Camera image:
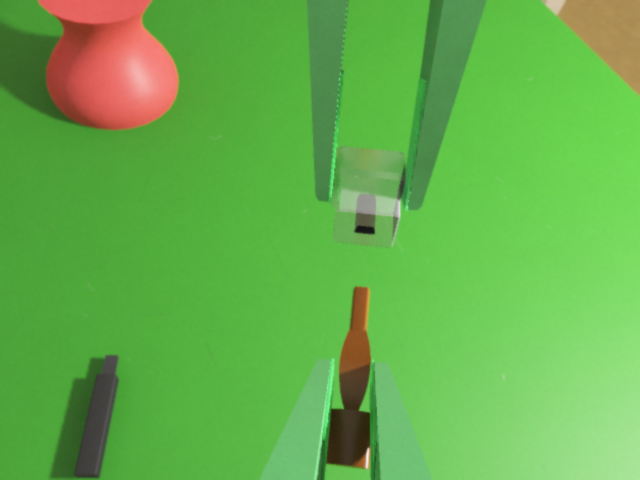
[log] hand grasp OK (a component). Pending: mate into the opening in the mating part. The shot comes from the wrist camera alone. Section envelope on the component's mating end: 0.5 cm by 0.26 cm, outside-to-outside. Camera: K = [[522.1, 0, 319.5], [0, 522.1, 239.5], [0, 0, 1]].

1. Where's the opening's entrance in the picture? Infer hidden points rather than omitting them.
(365, 230)
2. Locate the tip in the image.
(361, 288)
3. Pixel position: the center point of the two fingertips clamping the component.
(352, 376)
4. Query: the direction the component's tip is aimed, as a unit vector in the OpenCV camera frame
[0.12, -0.87, 0.48]
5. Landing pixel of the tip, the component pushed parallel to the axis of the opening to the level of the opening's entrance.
(362, 265)
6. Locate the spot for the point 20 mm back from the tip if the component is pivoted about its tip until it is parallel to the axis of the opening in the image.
(357, 351)
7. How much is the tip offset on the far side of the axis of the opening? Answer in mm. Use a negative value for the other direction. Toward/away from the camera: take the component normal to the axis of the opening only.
17.6
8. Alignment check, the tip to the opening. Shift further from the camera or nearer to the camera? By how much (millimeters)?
17.6 mm nearer
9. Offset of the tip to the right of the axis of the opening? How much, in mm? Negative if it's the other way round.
-0.1
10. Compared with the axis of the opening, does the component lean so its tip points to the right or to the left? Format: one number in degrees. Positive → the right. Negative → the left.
1
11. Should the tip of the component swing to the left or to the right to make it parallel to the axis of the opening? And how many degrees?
1° left
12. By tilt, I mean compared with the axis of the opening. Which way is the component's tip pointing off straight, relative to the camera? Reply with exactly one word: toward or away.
toward
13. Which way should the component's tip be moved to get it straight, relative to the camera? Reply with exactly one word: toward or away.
away
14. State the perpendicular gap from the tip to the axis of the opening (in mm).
17.6
